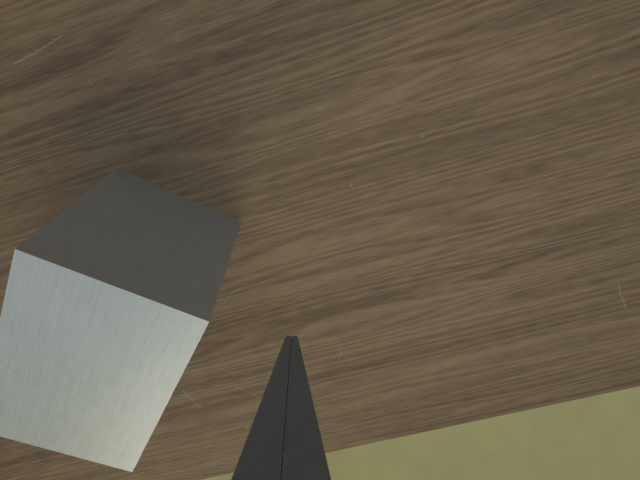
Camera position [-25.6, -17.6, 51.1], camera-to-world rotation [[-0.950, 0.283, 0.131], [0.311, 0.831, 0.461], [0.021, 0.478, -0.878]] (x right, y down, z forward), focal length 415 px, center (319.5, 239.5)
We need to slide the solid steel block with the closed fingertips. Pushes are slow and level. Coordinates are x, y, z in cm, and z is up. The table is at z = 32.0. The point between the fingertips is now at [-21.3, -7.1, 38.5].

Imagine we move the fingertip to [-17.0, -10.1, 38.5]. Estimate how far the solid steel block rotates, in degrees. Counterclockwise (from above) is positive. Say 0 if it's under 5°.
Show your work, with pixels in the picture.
The push goes from [291, 339] to [158, 310].
In the picture, it goes mostly left.
The center of mass is at [124, 314]. Projected to the push's height, it's at [98, 356].
The push's line passes above the center of mass.
Pushing left, above the center of mass, turns it counterclockwise.
Answer: 18

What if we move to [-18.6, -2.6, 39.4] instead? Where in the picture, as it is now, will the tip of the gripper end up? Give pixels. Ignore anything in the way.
[269, 442]

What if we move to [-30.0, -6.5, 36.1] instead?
[490, 258]
